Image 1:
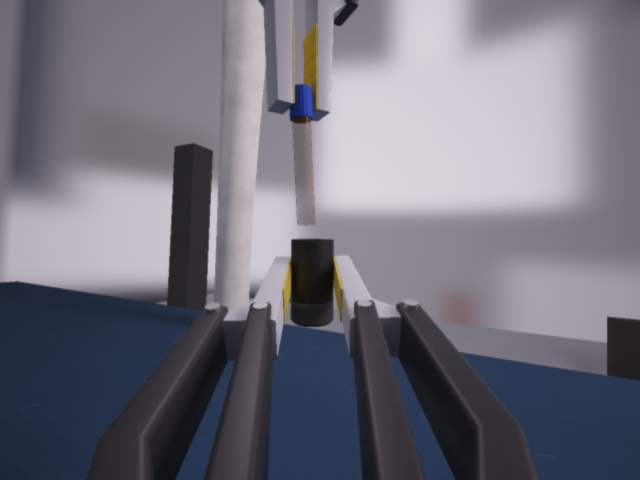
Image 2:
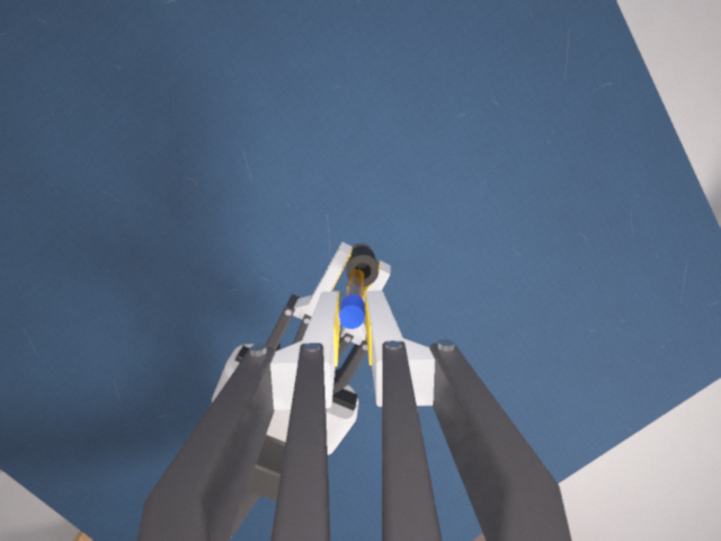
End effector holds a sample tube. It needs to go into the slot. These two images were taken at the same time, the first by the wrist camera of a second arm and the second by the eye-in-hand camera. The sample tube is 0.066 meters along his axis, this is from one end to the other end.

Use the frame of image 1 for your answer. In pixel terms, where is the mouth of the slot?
(312, 239)
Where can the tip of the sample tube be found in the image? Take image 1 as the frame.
(306, 225)
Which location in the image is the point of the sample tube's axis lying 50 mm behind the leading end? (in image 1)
(301, 123)
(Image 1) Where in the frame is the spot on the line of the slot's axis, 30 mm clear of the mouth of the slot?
(312, 179)
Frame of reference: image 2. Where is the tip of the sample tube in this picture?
(356, 275)
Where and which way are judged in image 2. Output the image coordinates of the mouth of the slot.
(362, 271)
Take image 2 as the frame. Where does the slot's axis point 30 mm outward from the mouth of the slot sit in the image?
(364, 285)
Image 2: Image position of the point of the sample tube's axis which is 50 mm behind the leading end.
(353, 304)
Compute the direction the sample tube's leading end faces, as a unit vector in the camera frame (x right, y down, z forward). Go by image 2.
[0.02, -0.24, 0.97]
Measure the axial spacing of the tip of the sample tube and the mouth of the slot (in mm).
6.9 mm
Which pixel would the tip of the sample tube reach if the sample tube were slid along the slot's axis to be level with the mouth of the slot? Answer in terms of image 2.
(356, 272)
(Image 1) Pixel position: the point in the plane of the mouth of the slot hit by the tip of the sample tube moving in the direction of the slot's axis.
(306, 239)
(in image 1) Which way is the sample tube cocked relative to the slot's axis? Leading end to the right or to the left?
Right
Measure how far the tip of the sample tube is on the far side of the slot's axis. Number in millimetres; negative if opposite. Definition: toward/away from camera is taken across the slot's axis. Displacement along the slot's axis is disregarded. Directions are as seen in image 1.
-2.8
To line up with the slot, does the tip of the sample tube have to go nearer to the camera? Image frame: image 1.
No
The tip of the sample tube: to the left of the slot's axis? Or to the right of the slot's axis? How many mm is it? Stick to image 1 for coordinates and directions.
Left, 3.2 mm
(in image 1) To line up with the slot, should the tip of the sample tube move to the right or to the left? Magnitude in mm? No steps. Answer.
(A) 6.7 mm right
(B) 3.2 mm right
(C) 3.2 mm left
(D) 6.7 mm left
B
